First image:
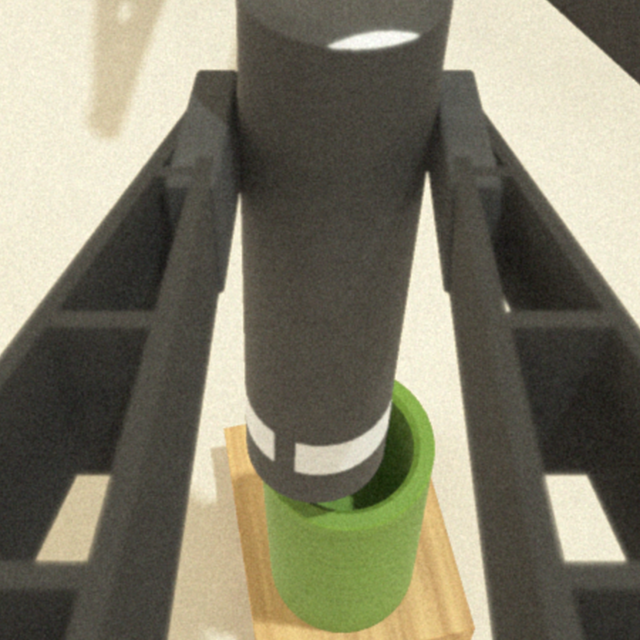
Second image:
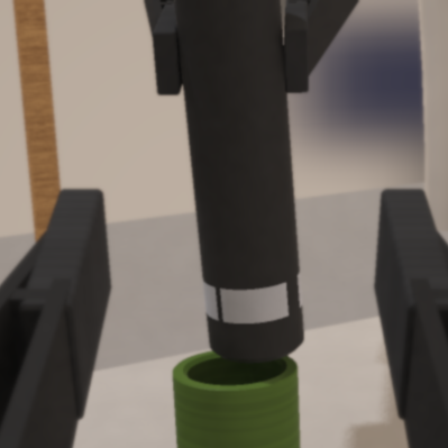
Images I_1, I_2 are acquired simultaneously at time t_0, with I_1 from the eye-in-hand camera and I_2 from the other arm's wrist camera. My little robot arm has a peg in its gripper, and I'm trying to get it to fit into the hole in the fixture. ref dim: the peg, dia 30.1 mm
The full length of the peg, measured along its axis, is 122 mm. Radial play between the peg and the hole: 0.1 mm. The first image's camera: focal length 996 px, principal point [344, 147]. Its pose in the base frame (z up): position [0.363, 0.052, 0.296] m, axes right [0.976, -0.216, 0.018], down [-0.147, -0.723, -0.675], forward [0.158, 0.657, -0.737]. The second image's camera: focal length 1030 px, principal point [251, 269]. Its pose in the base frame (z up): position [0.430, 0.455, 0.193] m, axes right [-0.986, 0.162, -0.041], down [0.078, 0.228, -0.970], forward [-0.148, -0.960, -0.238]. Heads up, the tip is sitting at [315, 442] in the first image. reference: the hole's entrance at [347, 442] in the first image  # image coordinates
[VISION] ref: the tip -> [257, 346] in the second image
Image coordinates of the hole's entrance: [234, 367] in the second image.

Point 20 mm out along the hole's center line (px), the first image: [349, 398]
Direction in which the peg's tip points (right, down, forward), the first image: [-0.05, 0.73, 0.68]
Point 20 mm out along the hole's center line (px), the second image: [232, 306]
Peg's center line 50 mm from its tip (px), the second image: [244, 192]
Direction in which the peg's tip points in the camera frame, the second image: [0.08, 0.95, 0.31]
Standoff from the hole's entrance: 6 mm
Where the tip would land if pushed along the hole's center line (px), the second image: [258, 363]
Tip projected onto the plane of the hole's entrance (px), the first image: [315, 454]
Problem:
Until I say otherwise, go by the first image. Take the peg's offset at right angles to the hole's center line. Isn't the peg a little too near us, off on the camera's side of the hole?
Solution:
Yes
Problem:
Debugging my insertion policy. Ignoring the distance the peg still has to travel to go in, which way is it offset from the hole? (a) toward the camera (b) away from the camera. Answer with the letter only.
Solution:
a
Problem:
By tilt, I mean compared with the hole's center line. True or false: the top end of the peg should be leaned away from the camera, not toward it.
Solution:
False
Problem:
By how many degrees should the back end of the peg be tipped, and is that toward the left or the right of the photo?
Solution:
2.1°, toward the left.
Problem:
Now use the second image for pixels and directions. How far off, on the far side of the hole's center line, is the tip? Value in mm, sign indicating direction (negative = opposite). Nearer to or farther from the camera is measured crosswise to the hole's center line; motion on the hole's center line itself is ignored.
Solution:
2
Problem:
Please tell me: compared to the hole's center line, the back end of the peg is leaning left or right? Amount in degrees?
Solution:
Left, 2.4 degrees
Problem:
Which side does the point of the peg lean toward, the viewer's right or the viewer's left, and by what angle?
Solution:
The viewer's right, 2.4°
